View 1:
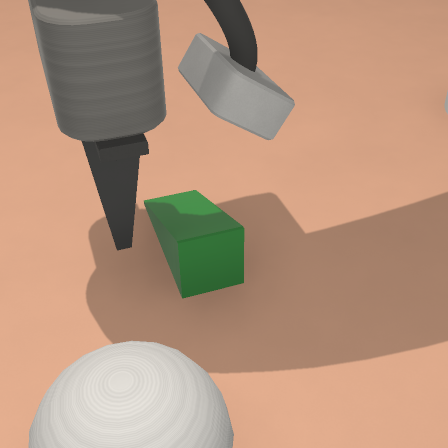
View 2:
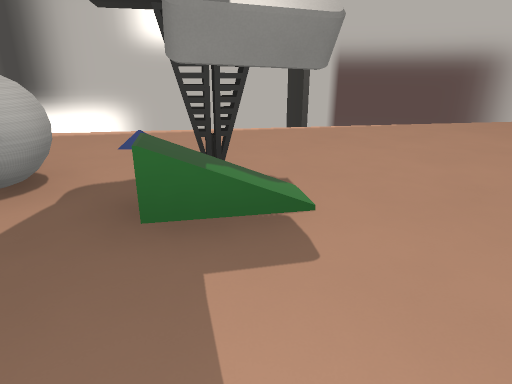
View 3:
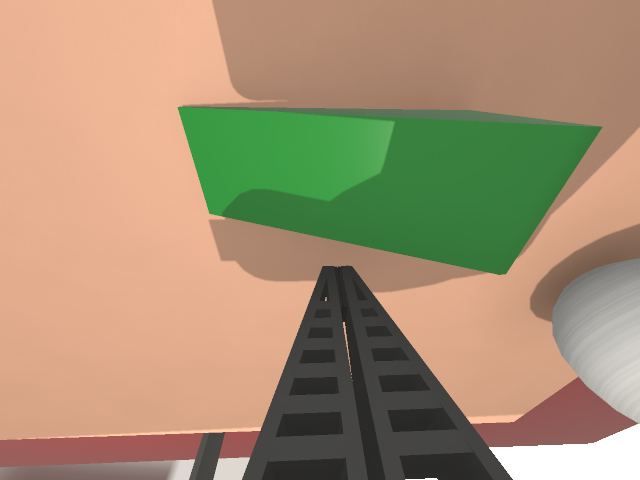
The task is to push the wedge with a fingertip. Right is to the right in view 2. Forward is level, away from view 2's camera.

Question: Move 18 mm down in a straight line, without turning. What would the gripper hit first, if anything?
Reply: The table
